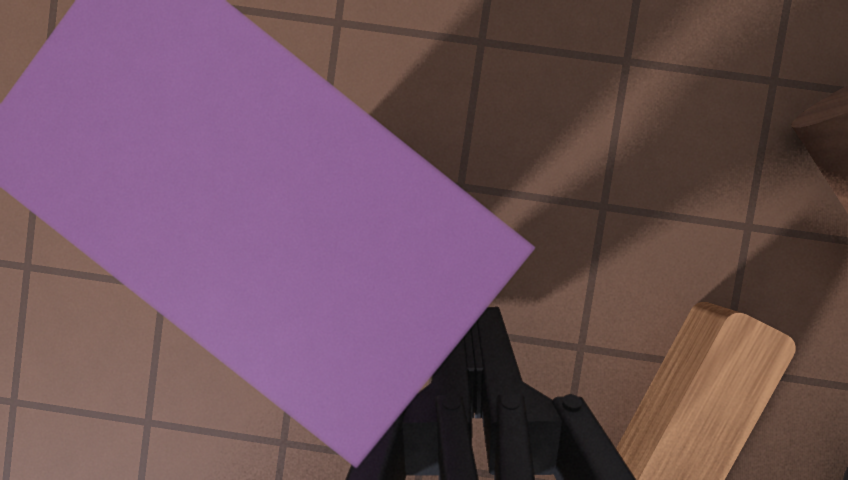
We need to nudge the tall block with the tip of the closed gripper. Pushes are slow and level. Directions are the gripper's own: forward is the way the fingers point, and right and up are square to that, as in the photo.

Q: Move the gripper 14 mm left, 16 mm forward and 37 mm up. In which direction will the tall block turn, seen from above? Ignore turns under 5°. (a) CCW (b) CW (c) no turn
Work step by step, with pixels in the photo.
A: The push goes from [468, 330] to [425, 214].
In the photo, it goes mostly up.
The center of mass is at [351, 210]. Projected to the push's height, it's at [376, 212].
The push's line passes right of the center of mass.
Pushing up, right of the center of mass, turns it counterclockwise.
Answer: a
